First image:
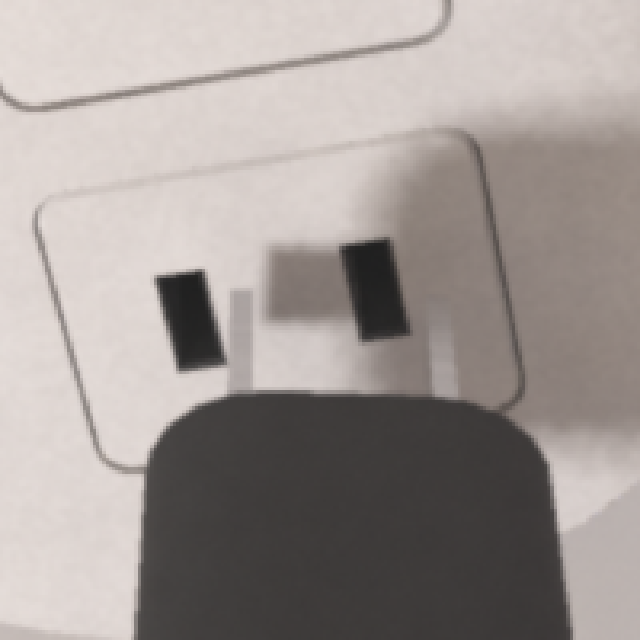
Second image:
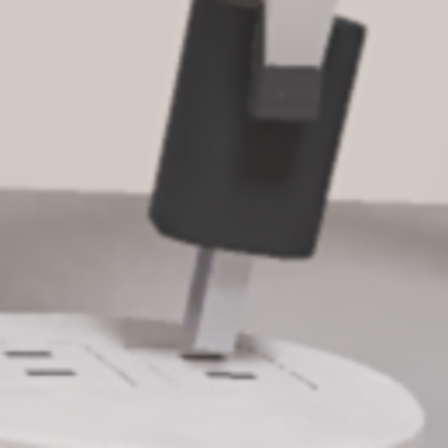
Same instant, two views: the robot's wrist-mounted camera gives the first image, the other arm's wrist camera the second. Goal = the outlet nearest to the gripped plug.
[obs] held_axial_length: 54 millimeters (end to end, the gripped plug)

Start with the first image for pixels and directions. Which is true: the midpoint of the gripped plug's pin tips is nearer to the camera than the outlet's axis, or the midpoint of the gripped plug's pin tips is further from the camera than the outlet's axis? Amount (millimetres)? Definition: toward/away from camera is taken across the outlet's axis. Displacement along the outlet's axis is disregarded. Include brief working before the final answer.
The first image: tip at (338,324), outlet at (282,306)
The second image: tip at (206,340), outlet at (216,366)
Let g be the gap along the axis, d the offset away from the first image's camera, and s the offset to the right in the first image
s ≈ 3.6 mm
In the first image it looks 1.3 mm out along the axis: 0.65 g + 0.76 d - 0.01 s = 1.3
In the second image it looks 4.1 mm out along the axis: 0.98 g + 0.06 d + 0.2 s = 4.1
Solving: g = 3.5 mm, d = -1.3 mm
Final answer: nearer, 1.3 mm

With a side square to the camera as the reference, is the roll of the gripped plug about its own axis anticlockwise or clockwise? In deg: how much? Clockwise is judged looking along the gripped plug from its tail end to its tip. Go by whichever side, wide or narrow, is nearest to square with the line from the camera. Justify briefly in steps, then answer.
Across its tip, its midline runs from (230,320) to (446,327)
Square to the camera, that would run from (230,324) to (446,323)
So it's rolled about 2° clockwise
Final answer: clockwise, 2°

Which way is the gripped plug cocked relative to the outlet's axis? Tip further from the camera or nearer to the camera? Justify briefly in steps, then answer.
If it were straight, the gripped plug would be seen about 41° from end-on
It's seen about 45° from end-on
Its tail end leans 45 - 41 = 4° further from the camera, so its tip points nearer to the camera
Final answer: nearer

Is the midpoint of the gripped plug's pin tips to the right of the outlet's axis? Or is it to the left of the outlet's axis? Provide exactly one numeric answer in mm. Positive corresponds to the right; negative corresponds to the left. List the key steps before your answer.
Tip at (338,324), outlet at (282,306)
Gap along the axis ≈ 3.5 mm
Pushed straight in, it lands at (333,287)
Its miss has a component of 52.6 px to the right
Scale that way ≈ 14.79 px/mm
Offset = 52.6 / 14.79 = 3.6 mm
Final answer: +3.6

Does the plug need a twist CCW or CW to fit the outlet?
It needs an 11° twist CCW.

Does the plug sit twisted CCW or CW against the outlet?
It sits twisted 11° CW.

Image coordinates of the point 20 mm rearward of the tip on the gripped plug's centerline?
(346,586)

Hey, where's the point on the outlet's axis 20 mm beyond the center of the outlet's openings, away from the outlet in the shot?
(301,537)

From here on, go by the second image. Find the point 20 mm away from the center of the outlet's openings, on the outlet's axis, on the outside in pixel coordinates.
(230,246)

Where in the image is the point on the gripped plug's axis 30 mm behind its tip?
(245,161)

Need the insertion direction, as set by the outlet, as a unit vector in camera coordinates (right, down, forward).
[-0.07, 0.95, 0.31]

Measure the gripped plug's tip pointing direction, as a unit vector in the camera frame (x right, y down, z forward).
[-0.16, 0.92, 0.35]

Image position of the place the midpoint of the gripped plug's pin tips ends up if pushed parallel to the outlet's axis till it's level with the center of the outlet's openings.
(203,361)

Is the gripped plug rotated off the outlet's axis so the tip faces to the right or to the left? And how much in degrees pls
left, 5°
